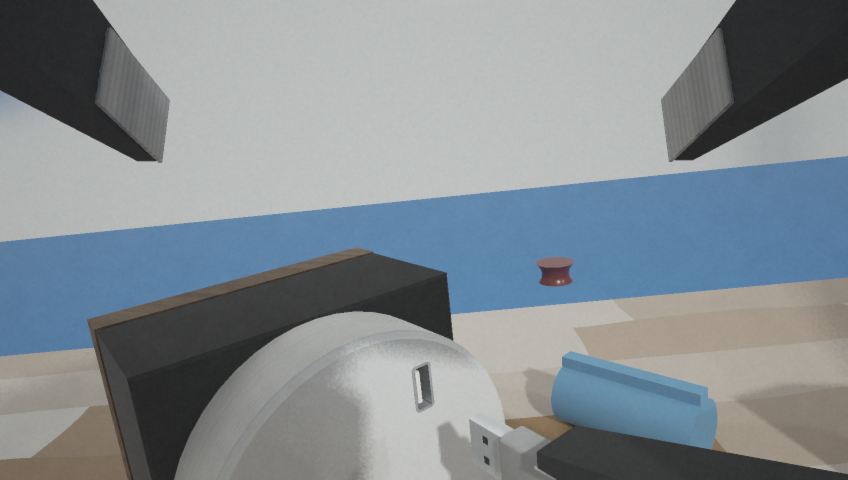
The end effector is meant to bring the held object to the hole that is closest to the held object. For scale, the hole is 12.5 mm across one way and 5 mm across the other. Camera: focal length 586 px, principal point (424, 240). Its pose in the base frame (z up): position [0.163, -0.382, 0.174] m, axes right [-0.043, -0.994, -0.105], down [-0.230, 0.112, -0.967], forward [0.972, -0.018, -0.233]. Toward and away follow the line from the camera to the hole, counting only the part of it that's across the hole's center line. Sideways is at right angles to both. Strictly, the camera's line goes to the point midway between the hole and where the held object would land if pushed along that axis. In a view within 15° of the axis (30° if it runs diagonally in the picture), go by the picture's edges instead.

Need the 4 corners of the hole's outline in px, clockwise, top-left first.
(413, 370), (427, 363), (432, 403), (418, 410)
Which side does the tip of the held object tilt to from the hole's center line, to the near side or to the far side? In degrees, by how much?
1° to the far side
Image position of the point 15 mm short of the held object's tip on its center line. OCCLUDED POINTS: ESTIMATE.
(521, 464)
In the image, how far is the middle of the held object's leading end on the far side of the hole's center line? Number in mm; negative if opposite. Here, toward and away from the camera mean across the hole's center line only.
-2.8
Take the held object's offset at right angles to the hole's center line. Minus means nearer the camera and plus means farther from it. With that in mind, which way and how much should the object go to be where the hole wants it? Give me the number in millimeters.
+2.8 mm
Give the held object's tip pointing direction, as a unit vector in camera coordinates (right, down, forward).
[-0.58, -0.14, 0.80]
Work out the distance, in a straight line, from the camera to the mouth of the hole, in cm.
17.1 cm
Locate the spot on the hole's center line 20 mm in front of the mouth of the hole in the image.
(470, 412)
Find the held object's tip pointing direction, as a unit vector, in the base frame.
[0.84, 0.55, 0.01]
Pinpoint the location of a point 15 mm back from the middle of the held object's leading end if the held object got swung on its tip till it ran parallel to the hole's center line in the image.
(523, 463)
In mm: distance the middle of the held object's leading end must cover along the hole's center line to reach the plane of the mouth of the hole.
28.0 mm
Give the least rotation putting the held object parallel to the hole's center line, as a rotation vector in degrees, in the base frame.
[0, 0, 2]
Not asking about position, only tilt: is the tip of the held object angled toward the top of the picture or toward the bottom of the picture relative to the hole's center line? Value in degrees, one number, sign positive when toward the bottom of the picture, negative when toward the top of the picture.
-1
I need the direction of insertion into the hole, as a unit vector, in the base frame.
[0.82, 0.57, 0.00]
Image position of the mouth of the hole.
(423, 387)
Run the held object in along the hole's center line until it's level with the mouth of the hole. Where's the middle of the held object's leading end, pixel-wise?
(409, 397)
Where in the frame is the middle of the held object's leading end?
(477, 436)
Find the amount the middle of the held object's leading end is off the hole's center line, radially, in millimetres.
5.1
